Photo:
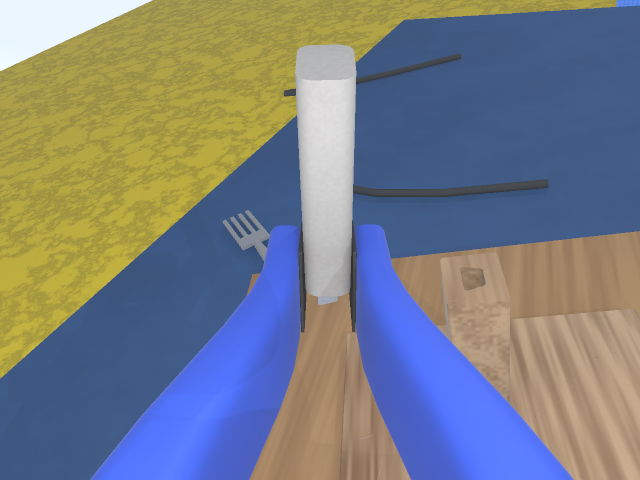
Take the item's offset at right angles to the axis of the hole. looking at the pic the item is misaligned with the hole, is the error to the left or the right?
to the left
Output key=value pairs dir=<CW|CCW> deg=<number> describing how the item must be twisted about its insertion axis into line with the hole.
dir=CW deg=3.8
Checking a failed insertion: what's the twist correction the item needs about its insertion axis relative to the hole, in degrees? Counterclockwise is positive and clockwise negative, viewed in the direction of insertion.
-3.8°
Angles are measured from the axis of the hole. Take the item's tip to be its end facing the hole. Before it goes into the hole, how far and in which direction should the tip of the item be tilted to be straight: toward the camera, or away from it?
4.4° toward the camera
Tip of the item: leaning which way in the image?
Left
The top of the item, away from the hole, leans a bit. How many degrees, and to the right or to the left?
10.7° to the right
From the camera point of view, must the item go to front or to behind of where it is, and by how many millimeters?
To behind, 5.0 mm
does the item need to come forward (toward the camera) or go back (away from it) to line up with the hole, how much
back, 5.0 mm
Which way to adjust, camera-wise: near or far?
Far.
